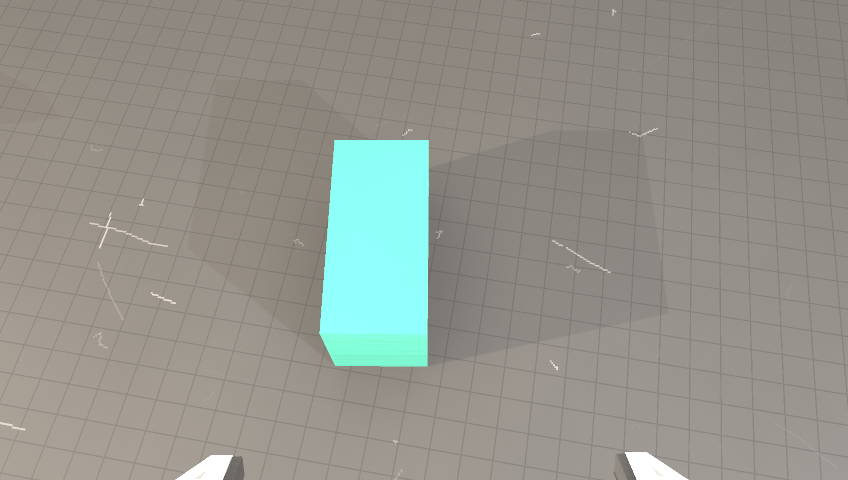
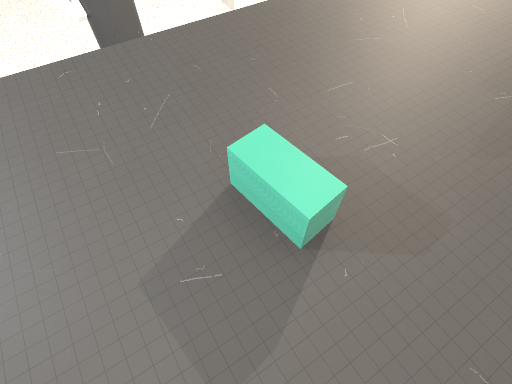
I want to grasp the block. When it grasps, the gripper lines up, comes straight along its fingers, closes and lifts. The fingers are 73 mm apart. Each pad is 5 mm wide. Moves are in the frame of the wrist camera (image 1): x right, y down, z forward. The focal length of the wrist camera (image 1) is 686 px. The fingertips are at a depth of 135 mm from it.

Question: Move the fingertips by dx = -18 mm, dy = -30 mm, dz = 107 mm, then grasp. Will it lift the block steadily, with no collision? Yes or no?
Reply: Yes
